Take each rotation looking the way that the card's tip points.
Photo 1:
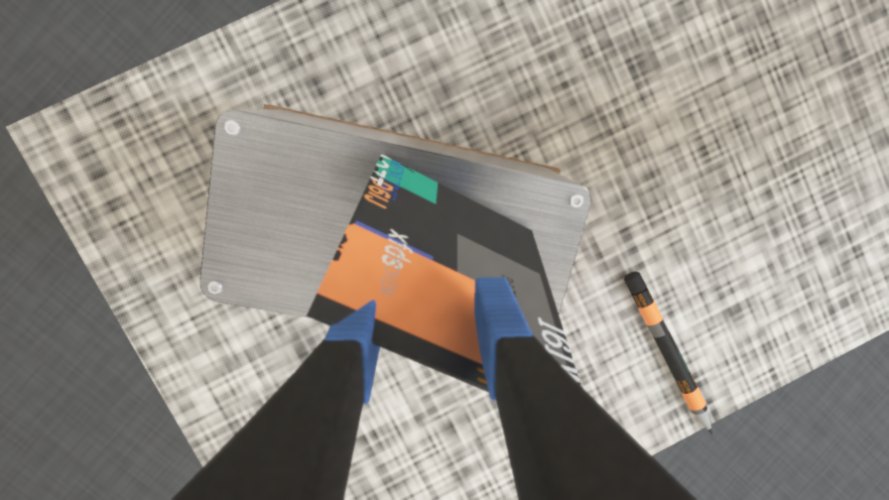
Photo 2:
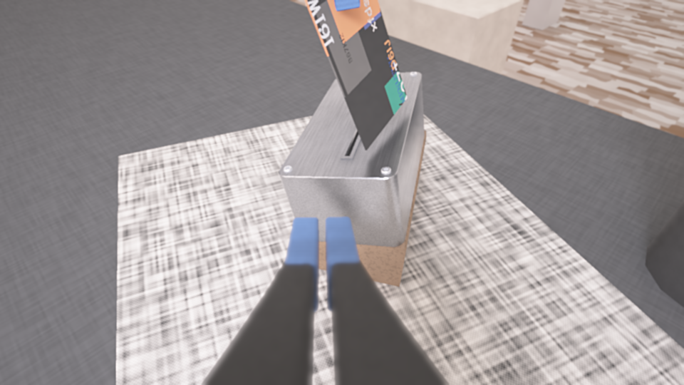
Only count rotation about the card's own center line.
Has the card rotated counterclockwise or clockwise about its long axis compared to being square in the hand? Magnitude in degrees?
Clockwise, 27.4°

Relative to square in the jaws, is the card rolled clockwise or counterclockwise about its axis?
Clockwise
